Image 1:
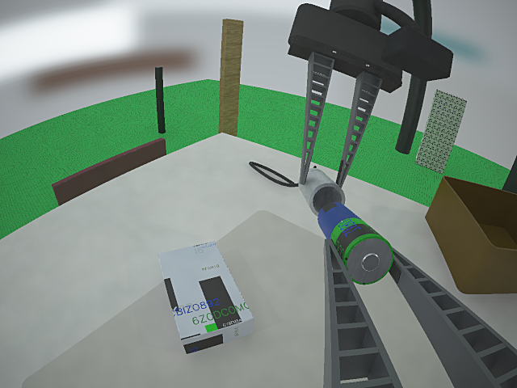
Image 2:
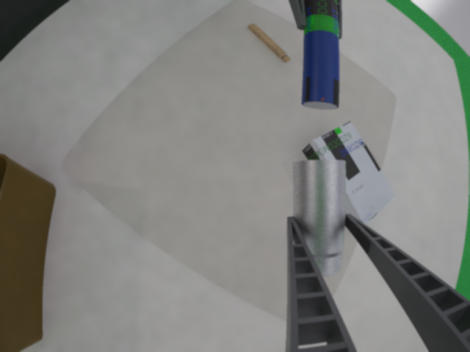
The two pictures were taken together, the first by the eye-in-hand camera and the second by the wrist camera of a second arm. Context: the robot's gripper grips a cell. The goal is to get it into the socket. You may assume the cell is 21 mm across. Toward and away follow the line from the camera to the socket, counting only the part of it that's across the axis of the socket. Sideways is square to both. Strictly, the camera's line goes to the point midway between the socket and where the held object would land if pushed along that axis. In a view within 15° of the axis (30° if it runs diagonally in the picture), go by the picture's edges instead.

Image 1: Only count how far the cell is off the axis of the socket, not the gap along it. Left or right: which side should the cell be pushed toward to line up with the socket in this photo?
right
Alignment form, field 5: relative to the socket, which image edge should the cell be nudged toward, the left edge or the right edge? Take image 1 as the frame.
Right edge
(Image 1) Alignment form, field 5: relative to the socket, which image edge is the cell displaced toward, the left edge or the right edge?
Left edge
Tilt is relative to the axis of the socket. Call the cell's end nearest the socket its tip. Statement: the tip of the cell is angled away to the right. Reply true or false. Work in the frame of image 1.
true
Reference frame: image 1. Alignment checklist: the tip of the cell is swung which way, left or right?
right
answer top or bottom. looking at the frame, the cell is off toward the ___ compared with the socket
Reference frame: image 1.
bottom
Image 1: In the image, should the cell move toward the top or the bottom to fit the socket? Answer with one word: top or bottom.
top
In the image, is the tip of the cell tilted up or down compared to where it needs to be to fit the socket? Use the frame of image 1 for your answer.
down
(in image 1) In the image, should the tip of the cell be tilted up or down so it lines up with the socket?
up
